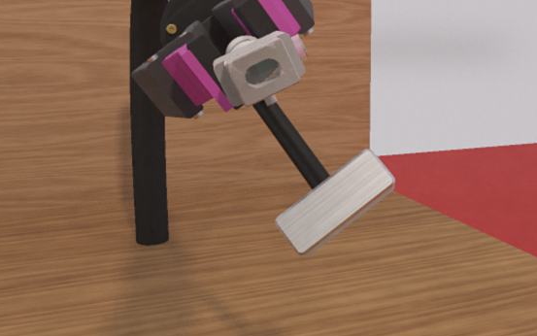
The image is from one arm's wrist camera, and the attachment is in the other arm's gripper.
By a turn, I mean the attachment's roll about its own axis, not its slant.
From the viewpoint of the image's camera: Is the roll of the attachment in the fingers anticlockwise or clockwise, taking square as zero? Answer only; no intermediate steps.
clockwise
